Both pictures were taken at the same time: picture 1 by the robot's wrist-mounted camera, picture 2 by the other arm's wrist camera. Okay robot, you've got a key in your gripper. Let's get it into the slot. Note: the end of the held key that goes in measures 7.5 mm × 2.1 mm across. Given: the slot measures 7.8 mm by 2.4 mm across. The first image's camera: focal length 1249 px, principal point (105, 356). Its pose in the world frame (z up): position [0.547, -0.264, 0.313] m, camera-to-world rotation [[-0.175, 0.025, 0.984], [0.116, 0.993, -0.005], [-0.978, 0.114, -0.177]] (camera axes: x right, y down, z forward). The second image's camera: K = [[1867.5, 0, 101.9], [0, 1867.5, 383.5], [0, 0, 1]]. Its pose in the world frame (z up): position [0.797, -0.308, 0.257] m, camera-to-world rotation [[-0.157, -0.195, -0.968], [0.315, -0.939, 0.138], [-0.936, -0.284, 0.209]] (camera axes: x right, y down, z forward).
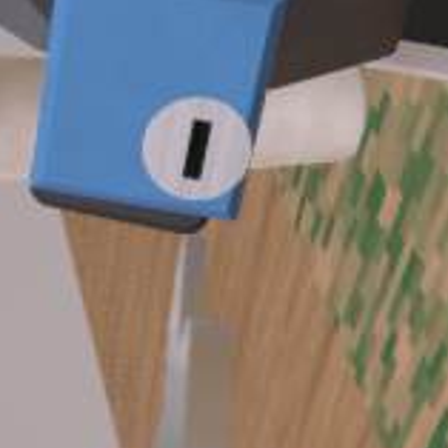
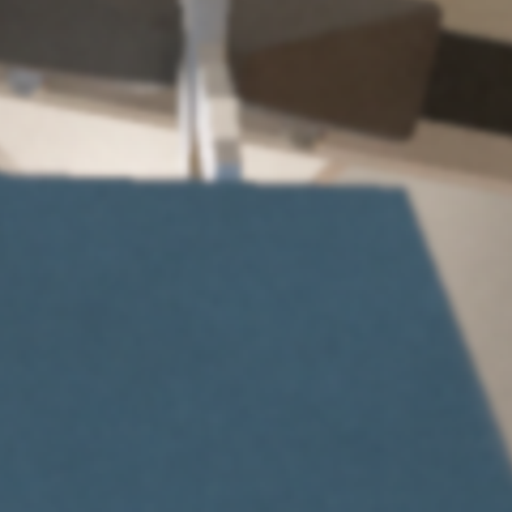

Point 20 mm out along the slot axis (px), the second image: (246, 221)
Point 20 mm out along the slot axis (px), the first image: (196, 217)

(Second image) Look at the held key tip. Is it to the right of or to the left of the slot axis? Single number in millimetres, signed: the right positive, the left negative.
-1

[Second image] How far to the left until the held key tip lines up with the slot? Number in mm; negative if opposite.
-1
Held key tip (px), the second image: (228, 180)
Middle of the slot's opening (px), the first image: (197, 149)
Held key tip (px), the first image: (189, 256)

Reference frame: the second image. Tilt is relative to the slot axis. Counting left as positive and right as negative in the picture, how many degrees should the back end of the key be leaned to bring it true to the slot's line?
-2°
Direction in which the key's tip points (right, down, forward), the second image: [-0.01, 0.39, -0.92]
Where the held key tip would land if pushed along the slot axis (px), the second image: (244, 342)
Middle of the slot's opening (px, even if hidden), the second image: (259, 335)
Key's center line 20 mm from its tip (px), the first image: (182, 354)
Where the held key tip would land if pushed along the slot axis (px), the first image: (191, 145)
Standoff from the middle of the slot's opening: 31 mm

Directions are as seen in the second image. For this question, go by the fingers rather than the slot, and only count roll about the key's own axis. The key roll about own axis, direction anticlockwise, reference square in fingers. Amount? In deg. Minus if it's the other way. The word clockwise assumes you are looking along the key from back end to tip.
-11
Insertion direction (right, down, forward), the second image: [-0.03, 0.39, -0.92]

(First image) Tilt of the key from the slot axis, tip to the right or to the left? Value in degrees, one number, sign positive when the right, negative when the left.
1
